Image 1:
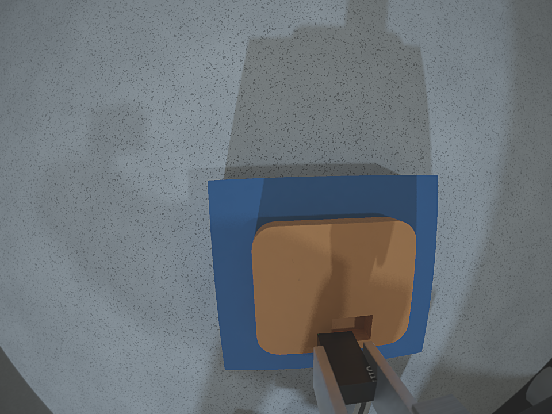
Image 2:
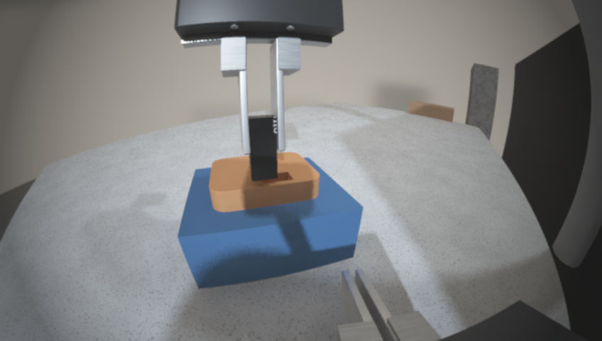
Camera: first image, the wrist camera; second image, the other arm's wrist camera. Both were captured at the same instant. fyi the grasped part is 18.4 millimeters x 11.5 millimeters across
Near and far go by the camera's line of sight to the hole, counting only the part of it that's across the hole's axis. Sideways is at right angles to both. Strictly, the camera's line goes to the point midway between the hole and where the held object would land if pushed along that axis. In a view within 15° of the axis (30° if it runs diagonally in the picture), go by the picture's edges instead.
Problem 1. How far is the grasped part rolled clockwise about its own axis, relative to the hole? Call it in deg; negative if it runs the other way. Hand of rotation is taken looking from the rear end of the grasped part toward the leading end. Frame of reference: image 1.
0
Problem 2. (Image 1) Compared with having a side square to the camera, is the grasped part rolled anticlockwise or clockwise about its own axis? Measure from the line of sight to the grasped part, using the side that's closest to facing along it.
clockwise
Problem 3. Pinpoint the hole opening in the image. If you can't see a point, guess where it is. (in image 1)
(351, 329)
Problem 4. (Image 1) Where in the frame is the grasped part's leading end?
(334, 341)
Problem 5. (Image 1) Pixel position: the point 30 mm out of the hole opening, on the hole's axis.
(367, 360)
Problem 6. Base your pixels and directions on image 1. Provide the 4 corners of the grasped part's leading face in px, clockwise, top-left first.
(317, 333), (351, 330), (350, 348), (316, 351)
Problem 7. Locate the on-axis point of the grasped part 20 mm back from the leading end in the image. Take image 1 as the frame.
(342, 362)
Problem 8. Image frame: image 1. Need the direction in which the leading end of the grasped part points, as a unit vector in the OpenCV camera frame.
[-0.01, -0.11, 0.99]
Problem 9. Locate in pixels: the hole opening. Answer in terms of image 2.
(276, 177)
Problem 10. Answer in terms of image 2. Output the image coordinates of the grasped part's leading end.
(263, 176)
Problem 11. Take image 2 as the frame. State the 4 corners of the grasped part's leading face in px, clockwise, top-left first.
(250, 175), (274, 172), (277, 178), (252, 181)
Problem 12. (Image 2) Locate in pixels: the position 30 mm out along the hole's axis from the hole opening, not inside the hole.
(275, 138)
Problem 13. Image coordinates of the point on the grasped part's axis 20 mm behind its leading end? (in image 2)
(262, 150)
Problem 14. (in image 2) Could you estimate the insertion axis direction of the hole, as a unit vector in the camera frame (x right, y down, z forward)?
[-0.01, 0.92, 0.38]
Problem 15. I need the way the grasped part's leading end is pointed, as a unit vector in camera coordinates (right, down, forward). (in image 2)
[-0.01, 0.92, 0.38]
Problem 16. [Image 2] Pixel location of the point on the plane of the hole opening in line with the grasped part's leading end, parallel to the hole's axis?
(263, 181)
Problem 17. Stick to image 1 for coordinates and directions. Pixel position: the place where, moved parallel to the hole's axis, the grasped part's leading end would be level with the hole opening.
(332, 338)
